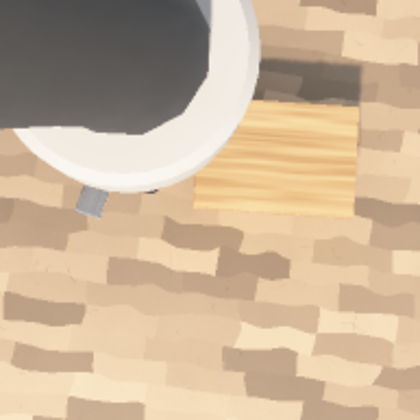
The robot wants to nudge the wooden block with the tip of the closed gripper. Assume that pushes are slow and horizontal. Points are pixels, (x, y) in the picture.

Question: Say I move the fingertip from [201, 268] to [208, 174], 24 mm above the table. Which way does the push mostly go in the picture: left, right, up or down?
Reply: up

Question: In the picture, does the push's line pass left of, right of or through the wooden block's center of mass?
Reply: Left of it

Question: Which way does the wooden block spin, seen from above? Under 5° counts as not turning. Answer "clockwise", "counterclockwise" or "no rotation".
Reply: clockwise
